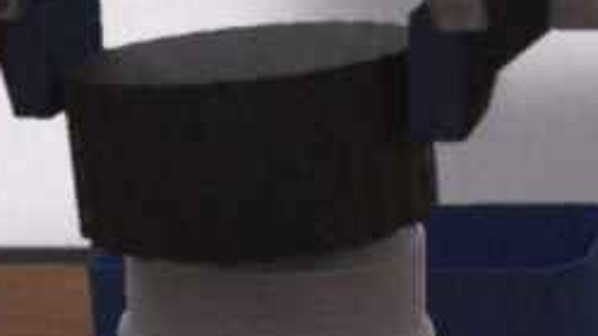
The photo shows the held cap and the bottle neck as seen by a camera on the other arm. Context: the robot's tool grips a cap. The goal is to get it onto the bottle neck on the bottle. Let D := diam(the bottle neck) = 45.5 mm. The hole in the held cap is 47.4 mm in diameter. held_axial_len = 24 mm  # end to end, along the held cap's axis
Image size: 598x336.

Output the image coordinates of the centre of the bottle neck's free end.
[273, 223]
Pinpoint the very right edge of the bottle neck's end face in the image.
[417, 222]
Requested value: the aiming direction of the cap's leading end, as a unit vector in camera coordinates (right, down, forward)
[0.11, 0.98, 0.15]
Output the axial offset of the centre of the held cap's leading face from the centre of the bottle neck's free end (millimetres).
4 mm
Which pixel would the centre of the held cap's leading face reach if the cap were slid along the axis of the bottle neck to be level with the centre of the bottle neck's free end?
[256, 232]
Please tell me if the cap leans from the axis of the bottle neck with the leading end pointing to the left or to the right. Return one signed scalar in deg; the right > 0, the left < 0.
5
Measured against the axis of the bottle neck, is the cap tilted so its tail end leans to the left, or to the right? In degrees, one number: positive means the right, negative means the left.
-5
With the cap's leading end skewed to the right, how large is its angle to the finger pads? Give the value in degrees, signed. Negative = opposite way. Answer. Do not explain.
4
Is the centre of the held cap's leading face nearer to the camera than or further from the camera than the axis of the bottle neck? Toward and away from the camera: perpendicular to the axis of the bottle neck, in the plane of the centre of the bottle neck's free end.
Nearer
